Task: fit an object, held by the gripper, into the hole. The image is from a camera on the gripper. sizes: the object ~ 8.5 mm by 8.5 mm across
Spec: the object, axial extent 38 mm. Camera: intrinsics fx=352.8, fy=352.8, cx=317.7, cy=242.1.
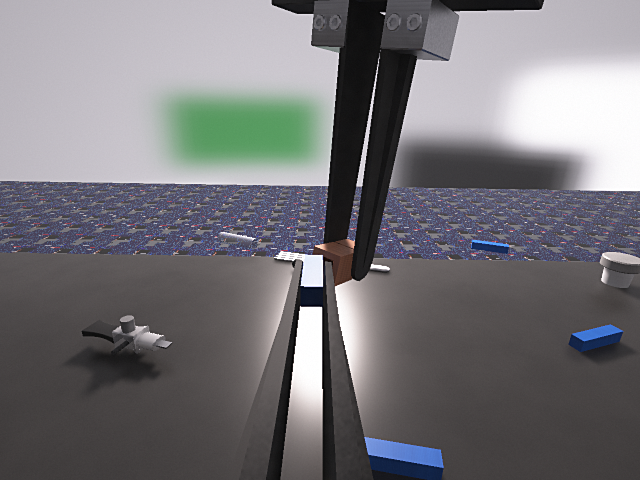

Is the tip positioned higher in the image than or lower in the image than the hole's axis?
Higher

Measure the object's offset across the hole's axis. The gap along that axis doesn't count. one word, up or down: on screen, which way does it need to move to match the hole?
down

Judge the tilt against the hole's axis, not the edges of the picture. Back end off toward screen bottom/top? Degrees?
Toward screen bottom, 19°

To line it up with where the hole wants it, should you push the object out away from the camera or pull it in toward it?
Pull in

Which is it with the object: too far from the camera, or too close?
Too far from the camera, 1 mm.

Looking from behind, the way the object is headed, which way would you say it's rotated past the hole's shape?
Counterclockwise.

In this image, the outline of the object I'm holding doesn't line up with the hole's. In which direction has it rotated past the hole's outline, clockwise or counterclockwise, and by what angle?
Counterclockwise, 10°.

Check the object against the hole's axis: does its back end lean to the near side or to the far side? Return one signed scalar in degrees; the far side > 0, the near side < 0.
-30

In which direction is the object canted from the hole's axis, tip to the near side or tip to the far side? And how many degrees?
Far side, 30°
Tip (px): (313, 263)
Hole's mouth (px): (323, 266)
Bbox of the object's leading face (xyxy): [304, 254, 322, 271]
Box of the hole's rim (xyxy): [315, 255, 333, 277]
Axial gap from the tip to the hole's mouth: 6 mm
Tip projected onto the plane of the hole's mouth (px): (320, 261)
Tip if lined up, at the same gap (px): (317, 268)
